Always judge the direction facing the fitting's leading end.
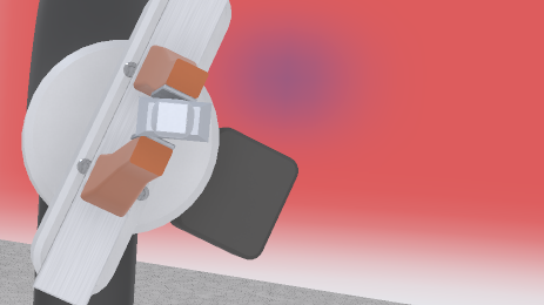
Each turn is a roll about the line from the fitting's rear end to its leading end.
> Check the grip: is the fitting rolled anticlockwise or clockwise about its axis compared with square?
Anticlockwise
